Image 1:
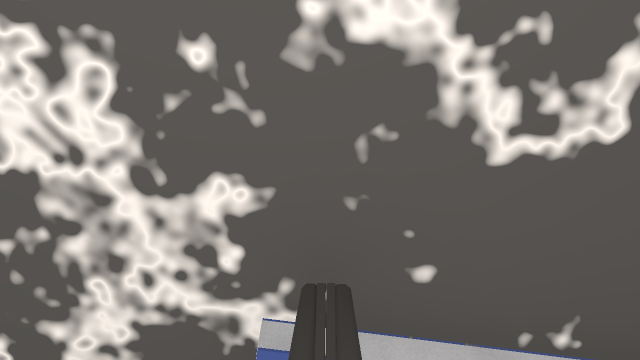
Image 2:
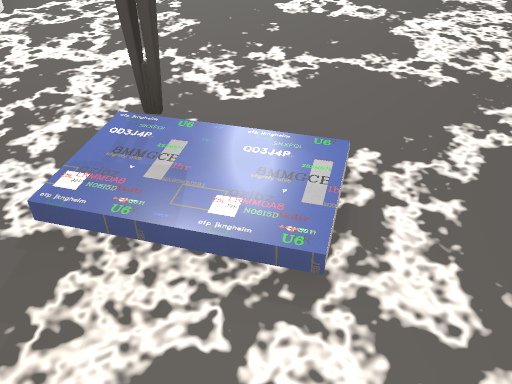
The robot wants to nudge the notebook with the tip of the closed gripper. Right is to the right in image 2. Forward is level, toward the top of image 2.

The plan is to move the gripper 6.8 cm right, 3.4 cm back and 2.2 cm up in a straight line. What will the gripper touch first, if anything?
Nothing
